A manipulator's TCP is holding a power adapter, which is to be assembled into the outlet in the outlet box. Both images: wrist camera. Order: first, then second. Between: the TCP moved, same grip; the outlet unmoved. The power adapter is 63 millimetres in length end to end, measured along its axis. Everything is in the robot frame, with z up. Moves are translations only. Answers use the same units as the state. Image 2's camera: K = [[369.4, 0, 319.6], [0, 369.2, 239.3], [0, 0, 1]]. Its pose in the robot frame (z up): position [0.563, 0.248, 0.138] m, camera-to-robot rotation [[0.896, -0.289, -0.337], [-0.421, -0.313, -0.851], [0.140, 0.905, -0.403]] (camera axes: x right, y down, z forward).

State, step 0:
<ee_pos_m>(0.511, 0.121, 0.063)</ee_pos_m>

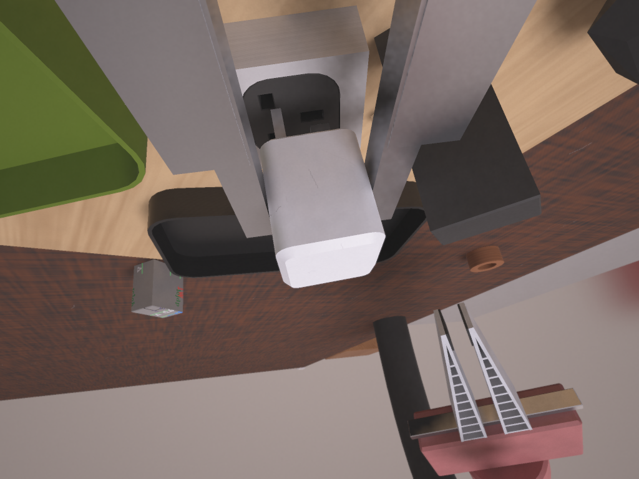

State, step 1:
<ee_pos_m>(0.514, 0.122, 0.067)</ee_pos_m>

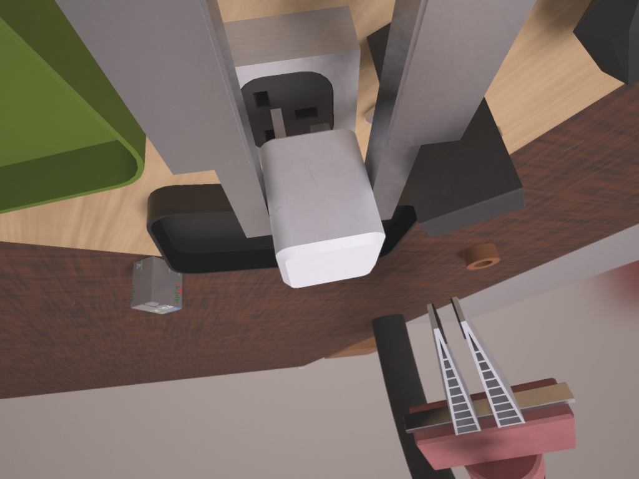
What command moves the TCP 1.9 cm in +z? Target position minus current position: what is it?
(0.000, 0.000, 0.019)
